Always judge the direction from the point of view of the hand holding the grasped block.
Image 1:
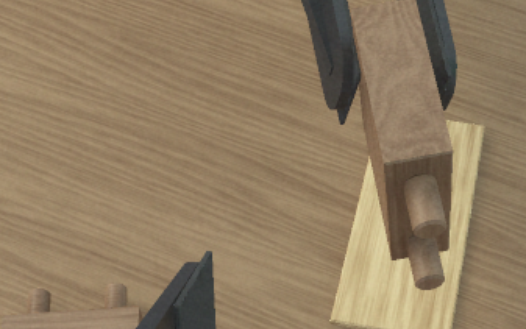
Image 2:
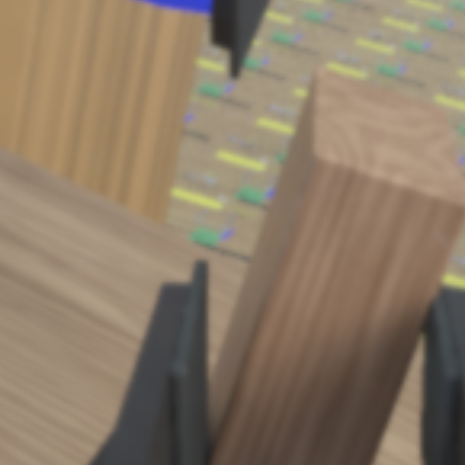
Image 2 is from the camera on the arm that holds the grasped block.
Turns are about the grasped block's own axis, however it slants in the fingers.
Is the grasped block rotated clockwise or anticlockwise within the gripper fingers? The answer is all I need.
Clockwise
